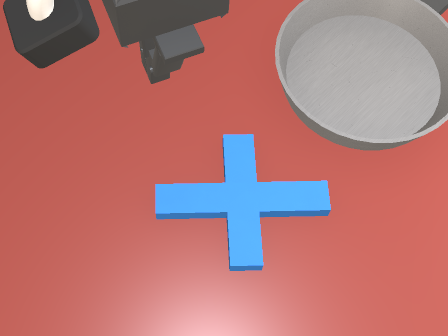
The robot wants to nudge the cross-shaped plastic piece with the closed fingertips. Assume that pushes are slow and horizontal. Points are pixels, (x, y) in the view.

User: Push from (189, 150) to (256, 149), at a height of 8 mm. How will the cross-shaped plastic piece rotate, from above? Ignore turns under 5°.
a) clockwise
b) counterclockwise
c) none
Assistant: a
